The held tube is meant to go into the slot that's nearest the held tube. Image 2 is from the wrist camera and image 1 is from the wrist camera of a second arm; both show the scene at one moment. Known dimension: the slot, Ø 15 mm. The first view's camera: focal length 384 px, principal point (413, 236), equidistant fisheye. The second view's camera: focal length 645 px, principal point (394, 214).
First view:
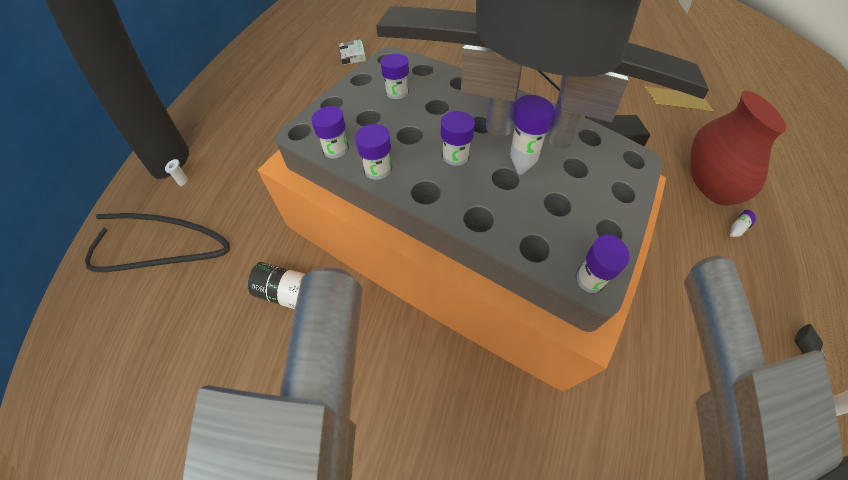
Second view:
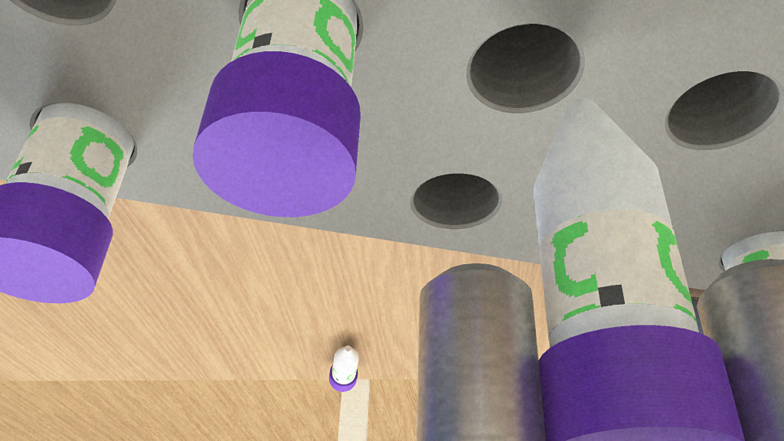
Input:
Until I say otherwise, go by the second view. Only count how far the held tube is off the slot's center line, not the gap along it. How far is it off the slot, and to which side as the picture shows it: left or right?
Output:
6.4 mm to the right
